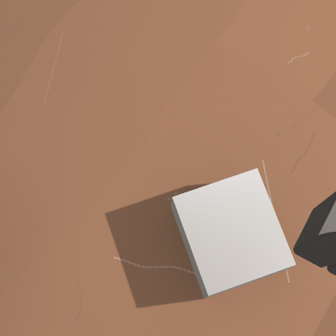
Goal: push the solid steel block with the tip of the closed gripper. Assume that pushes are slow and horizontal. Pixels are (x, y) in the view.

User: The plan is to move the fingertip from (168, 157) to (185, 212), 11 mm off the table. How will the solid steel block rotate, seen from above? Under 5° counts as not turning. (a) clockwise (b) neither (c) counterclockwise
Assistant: c
